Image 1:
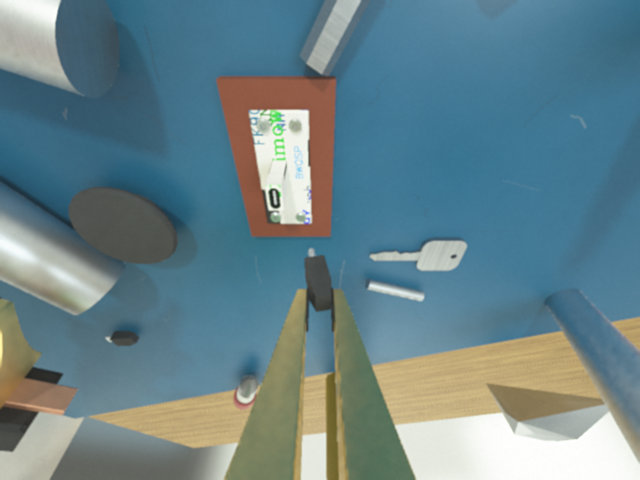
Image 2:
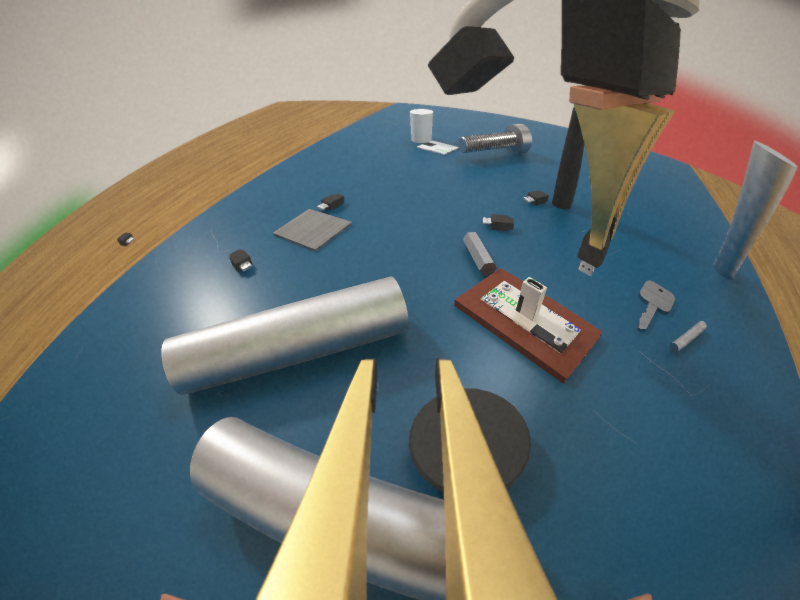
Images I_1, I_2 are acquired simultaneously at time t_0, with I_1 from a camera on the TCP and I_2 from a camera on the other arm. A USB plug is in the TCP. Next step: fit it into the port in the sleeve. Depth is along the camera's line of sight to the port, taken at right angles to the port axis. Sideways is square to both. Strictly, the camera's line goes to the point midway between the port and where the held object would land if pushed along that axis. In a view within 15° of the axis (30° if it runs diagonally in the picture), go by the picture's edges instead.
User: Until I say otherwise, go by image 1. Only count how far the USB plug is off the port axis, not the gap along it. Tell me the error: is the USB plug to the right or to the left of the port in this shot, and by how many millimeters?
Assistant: To the right, 18.2 millimeters

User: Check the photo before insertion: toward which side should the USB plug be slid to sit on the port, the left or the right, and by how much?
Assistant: The left, 18.2 mm

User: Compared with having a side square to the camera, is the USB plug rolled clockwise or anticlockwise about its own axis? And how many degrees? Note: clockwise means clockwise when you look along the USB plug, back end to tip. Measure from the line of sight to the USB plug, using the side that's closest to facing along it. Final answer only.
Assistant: 9° clockwise

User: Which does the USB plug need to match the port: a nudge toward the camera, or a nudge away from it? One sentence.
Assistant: It needs a nudge toward the camera.

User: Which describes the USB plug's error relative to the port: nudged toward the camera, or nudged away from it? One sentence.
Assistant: It's nudged away from the camera.

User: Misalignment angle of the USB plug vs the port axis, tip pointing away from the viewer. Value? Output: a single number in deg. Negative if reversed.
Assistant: 3

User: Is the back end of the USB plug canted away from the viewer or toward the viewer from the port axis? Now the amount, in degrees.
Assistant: 3° toward

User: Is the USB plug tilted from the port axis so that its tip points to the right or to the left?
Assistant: left

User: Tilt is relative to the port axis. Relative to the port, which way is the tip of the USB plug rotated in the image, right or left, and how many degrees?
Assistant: Left, 11 degrees
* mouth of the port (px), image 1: [274, 198]
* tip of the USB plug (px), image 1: [311, 255]
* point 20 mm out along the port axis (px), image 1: [267, 229]
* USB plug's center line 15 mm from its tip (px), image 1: [318, 281]
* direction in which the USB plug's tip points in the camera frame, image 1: [-0.19, -0.64, 0.74]
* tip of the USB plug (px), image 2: [584, 272]
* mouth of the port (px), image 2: [535, 284]
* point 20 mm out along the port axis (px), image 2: [543, 254]
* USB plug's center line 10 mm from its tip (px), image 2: [591, 256]
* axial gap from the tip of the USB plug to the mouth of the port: 12.6 mm
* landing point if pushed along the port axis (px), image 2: [578, 290]
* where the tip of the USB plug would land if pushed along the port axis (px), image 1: [312, 235]
